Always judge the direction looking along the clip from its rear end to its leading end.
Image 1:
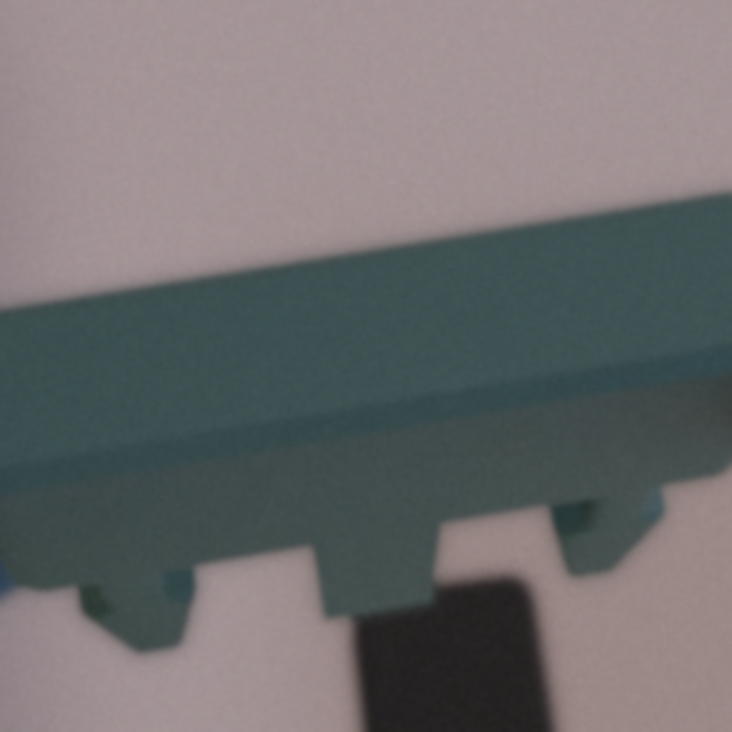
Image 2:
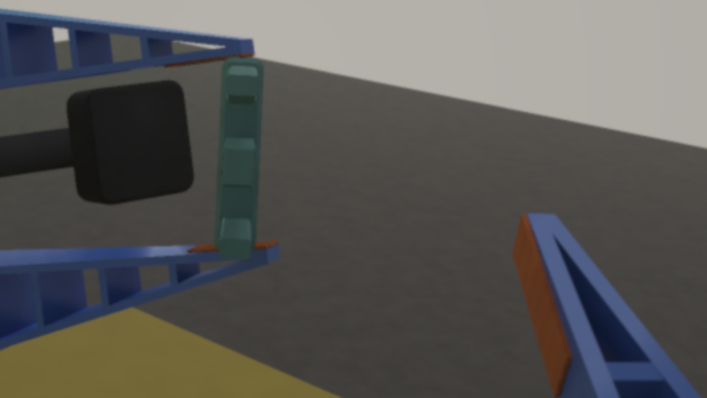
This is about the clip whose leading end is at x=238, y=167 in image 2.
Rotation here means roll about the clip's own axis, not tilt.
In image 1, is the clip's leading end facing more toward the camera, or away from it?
Away

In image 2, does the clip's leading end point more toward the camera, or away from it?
Toward

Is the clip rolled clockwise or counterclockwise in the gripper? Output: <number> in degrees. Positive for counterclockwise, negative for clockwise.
10
